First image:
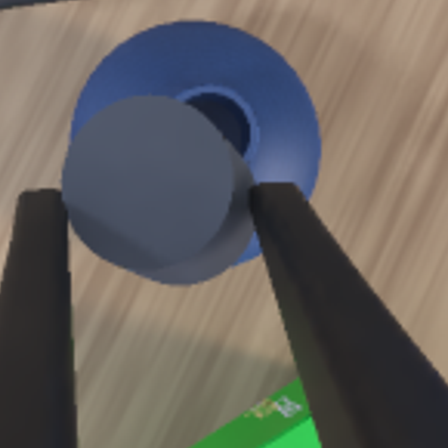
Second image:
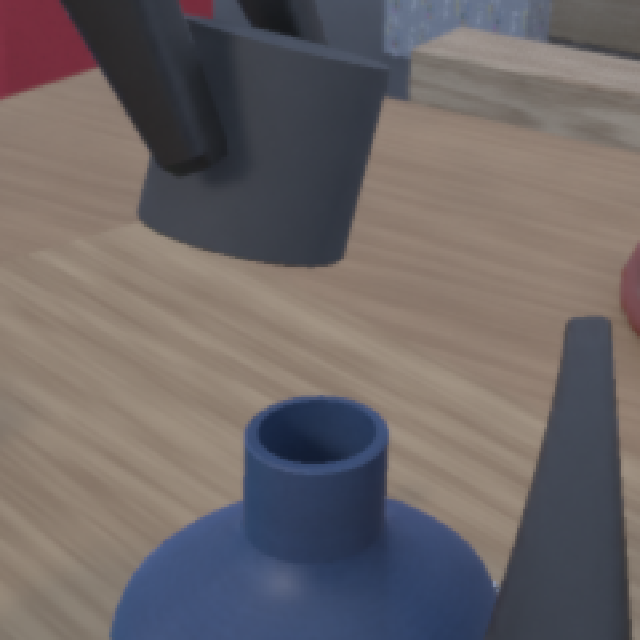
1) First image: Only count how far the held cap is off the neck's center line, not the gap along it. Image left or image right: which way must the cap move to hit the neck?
Image right
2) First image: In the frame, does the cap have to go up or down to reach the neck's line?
It has to go up in the frame.
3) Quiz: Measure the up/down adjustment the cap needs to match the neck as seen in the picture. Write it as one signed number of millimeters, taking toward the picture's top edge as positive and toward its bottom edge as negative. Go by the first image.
+10.8 mm
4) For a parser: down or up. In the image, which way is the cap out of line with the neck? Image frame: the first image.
down
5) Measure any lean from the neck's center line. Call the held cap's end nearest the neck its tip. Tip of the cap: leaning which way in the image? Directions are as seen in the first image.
Right
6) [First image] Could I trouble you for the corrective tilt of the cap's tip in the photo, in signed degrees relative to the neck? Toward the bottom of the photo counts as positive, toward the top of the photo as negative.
-7°
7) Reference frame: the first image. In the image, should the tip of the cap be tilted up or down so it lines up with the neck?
up
